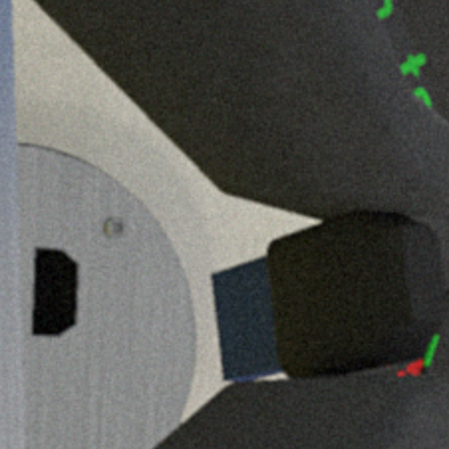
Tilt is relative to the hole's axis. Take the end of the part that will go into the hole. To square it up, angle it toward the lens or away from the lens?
Away from the lens

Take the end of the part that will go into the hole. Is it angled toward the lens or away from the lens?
Toward the lens

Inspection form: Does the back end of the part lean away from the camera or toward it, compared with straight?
The back end leans 9° away from the camera.

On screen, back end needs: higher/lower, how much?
Lower, 12°

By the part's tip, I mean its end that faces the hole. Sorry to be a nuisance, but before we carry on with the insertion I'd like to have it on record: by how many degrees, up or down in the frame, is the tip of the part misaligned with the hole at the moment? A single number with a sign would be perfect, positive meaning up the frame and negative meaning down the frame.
-12°

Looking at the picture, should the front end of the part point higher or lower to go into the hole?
higher

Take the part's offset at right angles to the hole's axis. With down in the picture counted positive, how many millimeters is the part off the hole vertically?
4.5 mm

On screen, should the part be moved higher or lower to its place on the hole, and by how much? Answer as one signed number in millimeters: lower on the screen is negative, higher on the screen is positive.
+4.5 mm

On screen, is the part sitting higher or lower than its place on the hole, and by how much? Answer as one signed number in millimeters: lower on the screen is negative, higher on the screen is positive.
-4.5 mm

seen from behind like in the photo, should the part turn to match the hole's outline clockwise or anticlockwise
clockwise
